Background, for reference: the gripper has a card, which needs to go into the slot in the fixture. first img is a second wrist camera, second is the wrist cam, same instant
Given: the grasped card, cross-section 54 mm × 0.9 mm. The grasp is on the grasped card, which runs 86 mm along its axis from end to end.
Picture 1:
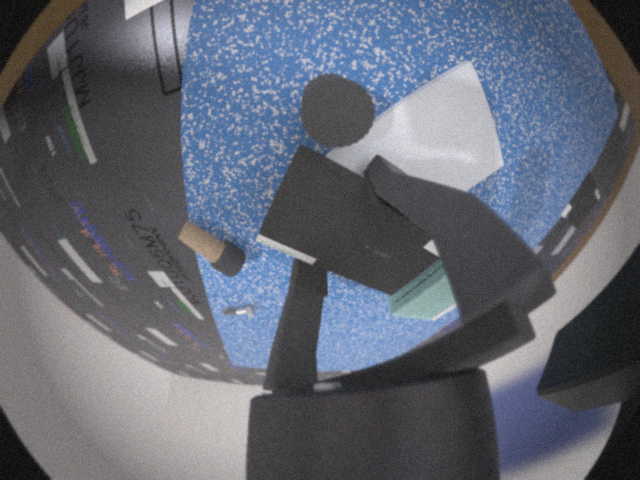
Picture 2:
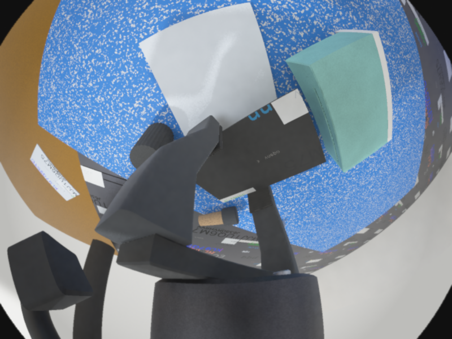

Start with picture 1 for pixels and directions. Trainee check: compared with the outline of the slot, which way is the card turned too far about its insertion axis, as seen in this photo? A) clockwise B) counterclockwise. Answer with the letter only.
A

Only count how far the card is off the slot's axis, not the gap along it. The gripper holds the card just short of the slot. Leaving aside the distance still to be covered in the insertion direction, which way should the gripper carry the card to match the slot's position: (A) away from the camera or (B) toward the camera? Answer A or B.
A

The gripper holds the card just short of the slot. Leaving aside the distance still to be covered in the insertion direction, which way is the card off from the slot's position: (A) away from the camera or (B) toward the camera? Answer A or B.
B

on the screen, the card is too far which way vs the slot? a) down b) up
b

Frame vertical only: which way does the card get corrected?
Toward the bottom

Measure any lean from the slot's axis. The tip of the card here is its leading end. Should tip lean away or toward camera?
away
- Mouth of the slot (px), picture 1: [425, 278]
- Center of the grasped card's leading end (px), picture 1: [423, 271]
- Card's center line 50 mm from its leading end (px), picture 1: [347, 234]
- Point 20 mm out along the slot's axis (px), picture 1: [402, 271]
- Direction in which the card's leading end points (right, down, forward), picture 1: [0.88, 0.40, 0.26]
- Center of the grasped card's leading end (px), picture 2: [316, 131]
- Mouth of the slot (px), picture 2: [329, 130]
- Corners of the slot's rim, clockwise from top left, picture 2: [314, 89], [315, 90], [337, 160], [336, 158]
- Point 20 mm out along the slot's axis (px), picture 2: [301, 147]
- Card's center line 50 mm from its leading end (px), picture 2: [240, 167]
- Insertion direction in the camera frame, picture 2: [0.77, -0.48, -0.42]
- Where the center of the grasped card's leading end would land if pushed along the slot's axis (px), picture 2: [328, 123]
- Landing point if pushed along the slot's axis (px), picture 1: [431, 274]

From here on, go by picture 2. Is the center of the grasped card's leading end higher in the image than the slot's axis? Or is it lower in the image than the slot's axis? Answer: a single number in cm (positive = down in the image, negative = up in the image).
-0.4

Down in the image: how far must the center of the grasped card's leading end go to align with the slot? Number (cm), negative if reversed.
+0.4
